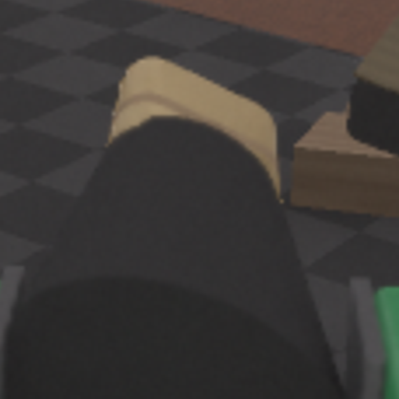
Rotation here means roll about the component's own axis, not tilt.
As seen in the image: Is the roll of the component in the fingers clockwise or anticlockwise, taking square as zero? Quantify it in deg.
24 degrees clockwise
